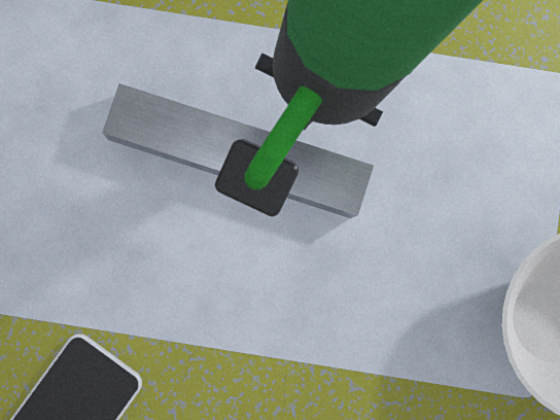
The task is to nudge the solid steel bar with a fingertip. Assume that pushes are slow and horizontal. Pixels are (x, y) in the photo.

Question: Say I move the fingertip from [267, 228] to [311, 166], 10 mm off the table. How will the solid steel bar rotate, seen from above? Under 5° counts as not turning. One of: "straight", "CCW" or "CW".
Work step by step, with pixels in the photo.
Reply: In the photo, it goes mostly up.
The center of mass is at [237, 152].
The push's line passes right of the center of mass.
Pushing up, right of the center of mass, turns it counterclockwise.
Answer: CCW
